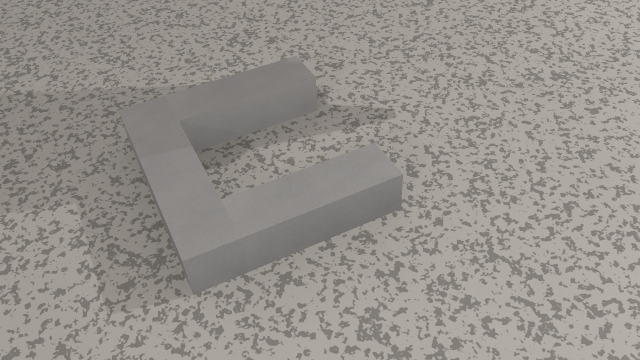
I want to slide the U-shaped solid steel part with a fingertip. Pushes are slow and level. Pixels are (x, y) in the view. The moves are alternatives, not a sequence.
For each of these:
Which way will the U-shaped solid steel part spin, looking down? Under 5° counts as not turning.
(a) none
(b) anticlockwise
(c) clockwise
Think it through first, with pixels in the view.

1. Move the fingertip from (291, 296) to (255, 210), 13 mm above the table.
Center of mass: (235, 163)
The line of the push goes through the center of mass.
That leaves almost no lever to turn it.
Answer: a

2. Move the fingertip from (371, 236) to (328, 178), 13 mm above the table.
Center of mass: (235, 163)
Looking along the push, its line passes 34 mm right of the center of mass.
Pushing on the right turns it counterclockwise.
Answer: b

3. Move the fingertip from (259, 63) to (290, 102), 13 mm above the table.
Center of mass: (235, 163)
Looking along the push, its line passes 44 mm left of the center of mass.
Pushing on the left turns it clockwise.
Answer: c

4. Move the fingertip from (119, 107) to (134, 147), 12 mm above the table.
Center of mass: (235, 163)
Looking along the push, its line passes 43 mm right of the center of mass.
Pushing on the right turns it counterclockwise.
Answer: b

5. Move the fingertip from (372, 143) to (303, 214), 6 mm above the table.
Center of mass: (235, 163)
Looking along the push, its line passes 46 mm left of the center of mass.
Pushing on the left turns it clockwise.
Answer: c

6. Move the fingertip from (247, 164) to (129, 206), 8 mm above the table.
Center of mass: (235, 163)
The line of the push goes through the center of mass.
That leaves almost no lever to turn it.
Answer: a

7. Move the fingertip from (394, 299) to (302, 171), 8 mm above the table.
Center of mass: (235, 163)
Looking along the push, its line passes 28 mm right of the center of mass.
Pushing on the right turns it counterclockwise.
Answer: b

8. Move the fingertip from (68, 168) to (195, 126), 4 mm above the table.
Center of mass: (235, 163)
Looking along the push, its line passes 47 mm left of the center of mass.
Pushing on the left turns it clockwise.
Answer: c
